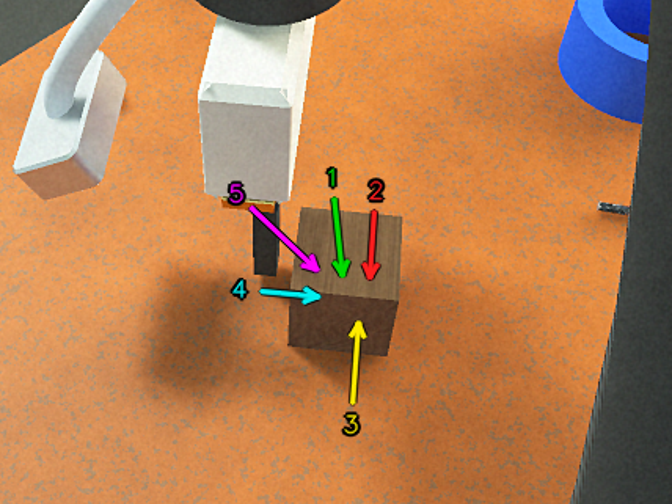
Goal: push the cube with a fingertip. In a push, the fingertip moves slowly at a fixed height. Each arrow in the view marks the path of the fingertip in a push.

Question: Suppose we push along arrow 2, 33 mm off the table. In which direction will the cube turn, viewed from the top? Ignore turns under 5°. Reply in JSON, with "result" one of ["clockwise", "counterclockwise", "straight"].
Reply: {"result": "clockwise"}
